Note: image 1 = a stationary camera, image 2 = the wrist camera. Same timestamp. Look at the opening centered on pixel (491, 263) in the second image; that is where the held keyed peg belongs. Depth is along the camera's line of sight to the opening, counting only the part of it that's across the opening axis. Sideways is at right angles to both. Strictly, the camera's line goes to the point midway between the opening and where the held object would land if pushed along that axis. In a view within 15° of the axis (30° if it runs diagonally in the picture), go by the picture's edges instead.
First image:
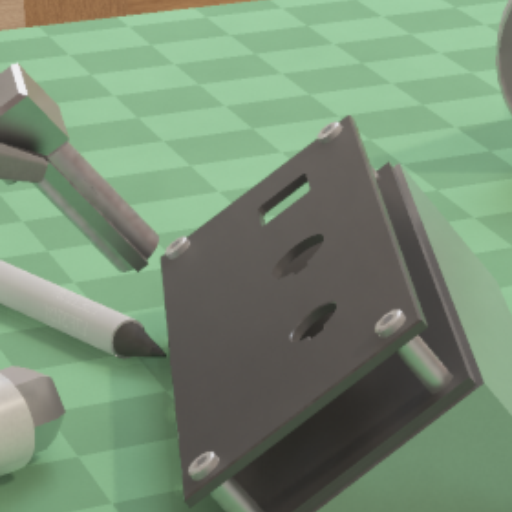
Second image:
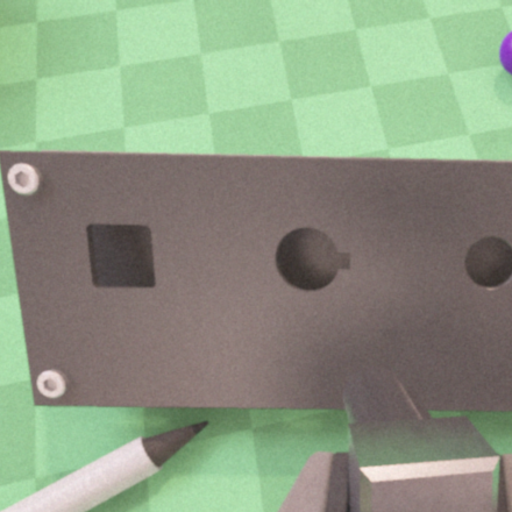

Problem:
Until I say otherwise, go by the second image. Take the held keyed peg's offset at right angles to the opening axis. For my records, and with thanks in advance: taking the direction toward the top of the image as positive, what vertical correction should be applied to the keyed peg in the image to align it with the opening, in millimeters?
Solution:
+20.1 mm

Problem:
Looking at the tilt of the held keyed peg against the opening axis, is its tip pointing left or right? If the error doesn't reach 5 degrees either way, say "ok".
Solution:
Left

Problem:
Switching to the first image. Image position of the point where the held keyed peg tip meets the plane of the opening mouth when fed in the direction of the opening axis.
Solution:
(220, 345)

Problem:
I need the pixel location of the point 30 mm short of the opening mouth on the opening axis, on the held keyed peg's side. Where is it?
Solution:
(213, 205)

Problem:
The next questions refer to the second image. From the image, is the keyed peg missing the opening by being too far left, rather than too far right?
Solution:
Yes

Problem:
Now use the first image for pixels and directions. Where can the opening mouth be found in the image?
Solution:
(313, 321)

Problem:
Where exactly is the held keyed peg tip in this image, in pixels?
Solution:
(137, 252)

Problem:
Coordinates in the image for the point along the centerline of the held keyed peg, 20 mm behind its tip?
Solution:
(71, 184)

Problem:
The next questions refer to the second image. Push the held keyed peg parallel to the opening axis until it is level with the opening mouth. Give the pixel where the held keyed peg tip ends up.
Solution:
(382, 357)

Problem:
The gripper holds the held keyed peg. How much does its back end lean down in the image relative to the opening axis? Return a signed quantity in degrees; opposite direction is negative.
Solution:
+0.3

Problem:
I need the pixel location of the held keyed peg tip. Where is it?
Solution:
(372, 394)

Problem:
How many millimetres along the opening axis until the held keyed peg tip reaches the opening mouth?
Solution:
25.3 mm

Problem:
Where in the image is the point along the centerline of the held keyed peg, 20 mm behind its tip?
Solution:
(392, 439)

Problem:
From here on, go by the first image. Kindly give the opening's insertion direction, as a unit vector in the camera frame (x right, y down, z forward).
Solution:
[0.55, 0.75, 0.37]

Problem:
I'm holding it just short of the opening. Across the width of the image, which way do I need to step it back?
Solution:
To the right.

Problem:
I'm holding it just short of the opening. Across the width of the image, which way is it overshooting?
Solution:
To the left.
